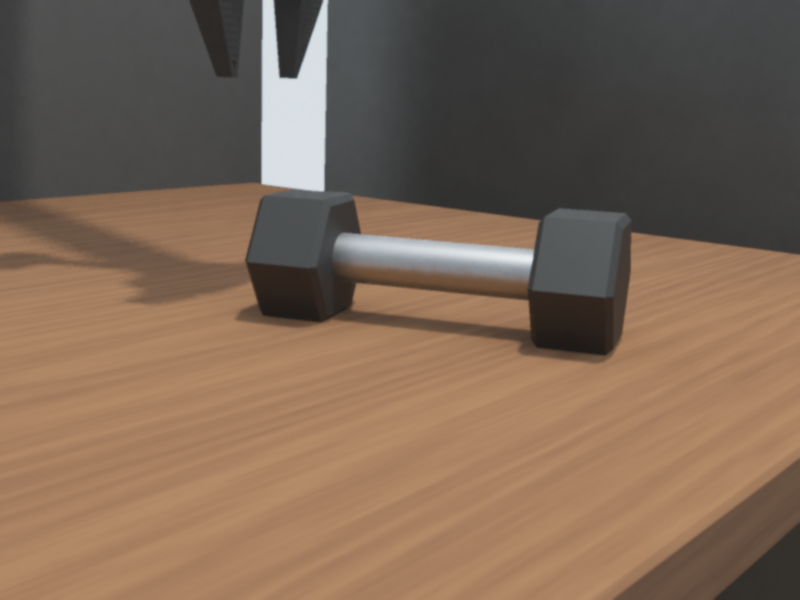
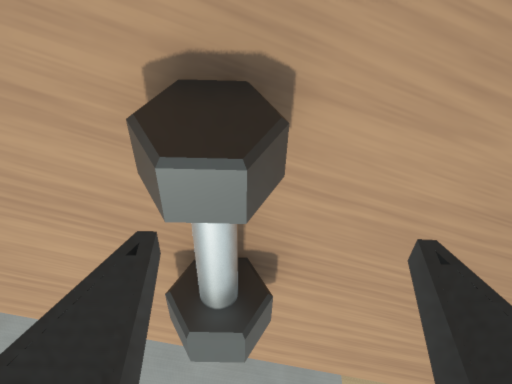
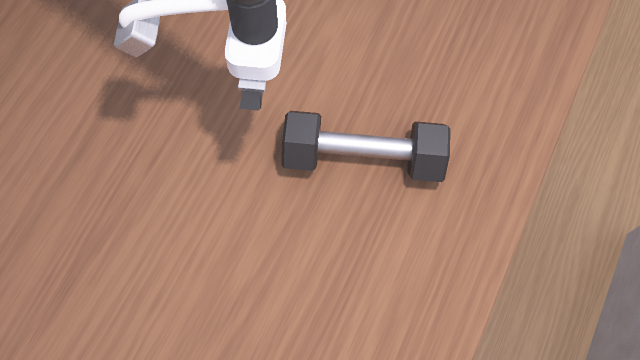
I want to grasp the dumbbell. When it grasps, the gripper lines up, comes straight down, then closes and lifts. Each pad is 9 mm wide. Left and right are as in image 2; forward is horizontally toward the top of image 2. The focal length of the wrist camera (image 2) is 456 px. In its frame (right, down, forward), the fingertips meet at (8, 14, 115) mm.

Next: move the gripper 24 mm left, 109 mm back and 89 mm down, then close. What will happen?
It's held firmly, and lifts cleanly.
